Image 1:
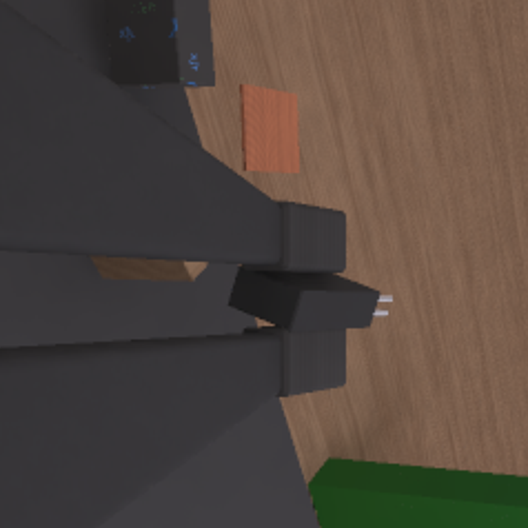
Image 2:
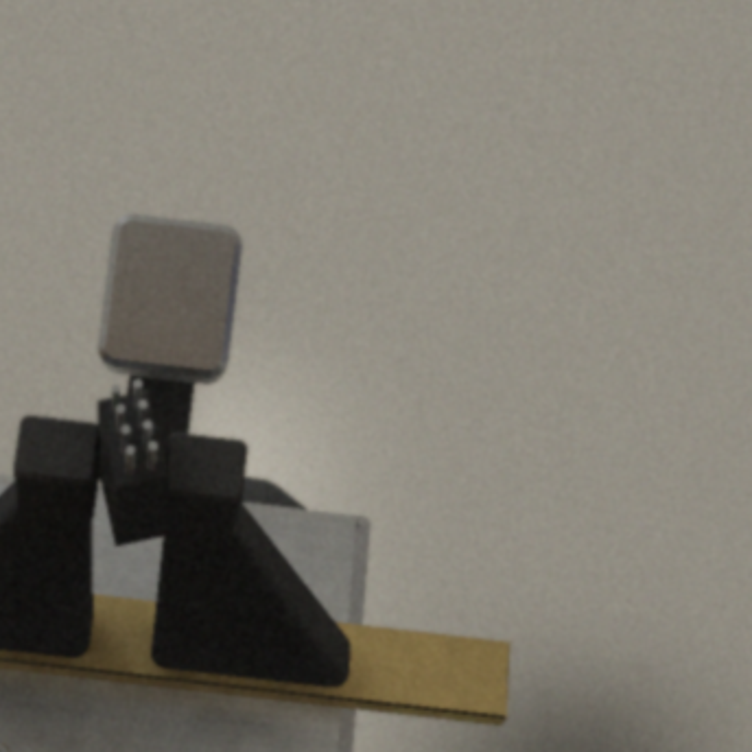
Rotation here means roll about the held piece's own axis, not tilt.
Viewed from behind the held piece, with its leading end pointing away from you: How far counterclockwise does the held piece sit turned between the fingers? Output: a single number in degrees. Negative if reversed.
-19

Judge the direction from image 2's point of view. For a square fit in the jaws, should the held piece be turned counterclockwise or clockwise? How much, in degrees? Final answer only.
Clockwise, 19°

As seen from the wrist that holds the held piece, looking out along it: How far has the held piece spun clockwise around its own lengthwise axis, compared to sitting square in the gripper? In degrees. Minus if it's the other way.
19

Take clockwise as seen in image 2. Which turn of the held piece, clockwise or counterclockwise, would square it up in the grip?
Clockwise
